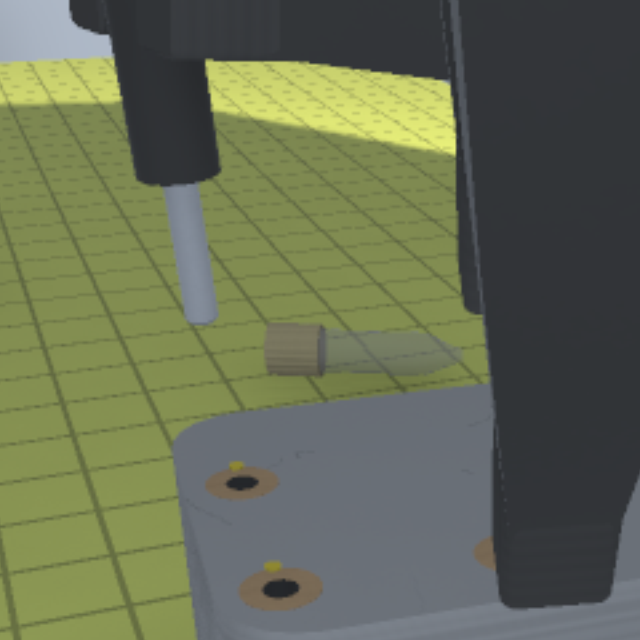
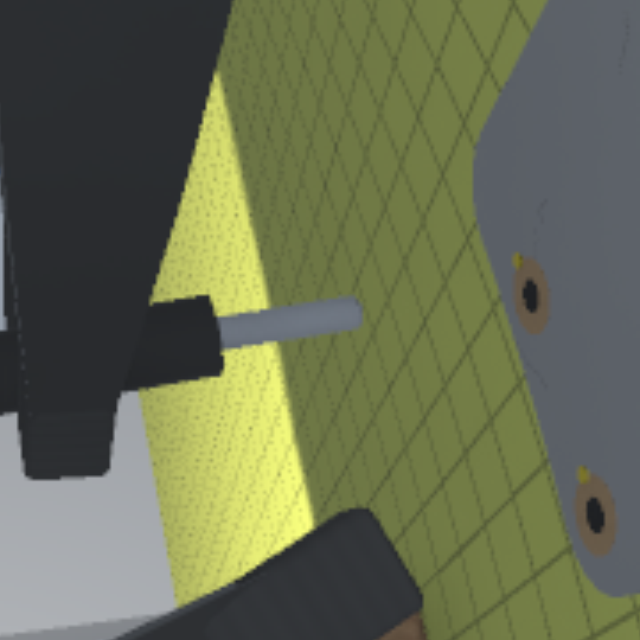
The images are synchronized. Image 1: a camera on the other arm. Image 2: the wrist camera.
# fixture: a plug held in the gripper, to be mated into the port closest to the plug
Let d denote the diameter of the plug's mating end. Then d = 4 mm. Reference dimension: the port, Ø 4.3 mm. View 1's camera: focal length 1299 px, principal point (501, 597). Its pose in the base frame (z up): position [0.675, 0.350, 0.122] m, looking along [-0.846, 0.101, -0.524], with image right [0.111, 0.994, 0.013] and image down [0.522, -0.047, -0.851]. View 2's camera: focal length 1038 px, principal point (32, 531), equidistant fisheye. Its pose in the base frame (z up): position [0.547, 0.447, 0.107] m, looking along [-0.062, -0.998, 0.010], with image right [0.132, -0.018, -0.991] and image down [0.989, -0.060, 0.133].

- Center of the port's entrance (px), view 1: (242, 483)
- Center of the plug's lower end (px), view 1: (203, 321)
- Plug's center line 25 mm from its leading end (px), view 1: (168, 110)
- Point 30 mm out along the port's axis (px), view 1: (219, 257)
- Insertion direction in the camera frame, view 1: [-0.01, 0.85, 0.52]
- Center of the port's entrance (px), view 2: (531, 296)
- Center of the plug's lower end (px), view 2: (359, 311)
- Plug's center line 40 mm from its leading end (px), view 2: (27, 368)
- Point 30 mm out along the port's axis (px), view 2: (302, 316)
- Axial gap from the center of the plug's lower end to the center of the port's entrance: 22.0 mm
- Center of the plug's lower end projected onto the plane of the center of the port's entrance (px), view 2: (520, 297)
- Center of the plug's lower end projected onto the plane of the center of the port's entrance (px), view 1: (220, 482)
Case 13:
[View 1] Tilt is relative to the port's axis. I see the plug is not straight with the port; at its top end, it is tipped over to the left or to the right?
It is tipped to the left.
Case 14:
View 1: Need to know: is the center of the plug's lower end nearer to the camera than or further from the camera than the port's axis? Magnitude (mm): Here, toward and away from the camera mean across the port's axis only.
Further, 0.9 mm
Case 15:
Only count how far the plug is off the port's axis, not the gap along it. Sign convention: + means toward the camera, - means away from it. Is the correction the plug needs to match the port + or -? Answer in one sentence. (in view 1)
The correction is +.
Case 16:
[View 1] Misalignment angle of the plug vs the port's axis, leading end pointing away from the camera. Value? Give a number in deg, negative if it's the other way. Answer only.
2
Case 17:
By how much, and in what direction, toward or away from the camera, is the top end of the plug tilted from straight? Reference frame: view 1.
2° toward the camera
